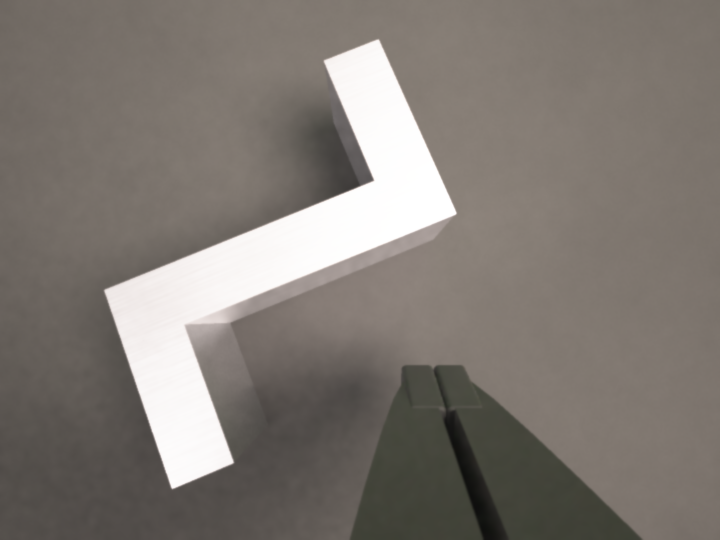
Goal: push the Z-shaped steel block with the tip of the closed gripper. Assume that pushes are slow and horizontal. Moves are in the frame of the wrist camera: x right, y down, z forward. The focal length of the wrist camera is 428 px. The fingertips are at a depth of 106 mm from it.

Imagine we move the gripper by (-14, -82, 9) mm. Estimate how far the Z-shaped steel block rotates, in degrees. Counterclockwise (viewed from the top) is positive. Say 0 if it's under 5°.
41

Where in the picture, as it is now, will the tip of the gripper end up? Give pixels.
(373, 83)

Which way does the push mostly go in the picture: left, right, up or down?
up

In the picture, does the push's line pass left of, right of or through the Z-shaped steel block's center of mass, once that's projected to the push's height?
Right of it

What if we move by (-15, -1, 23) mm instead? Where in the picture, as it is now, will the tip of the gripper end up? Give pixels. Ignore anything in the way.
(369, 371)

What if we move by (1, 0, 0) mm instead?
(436, 397)
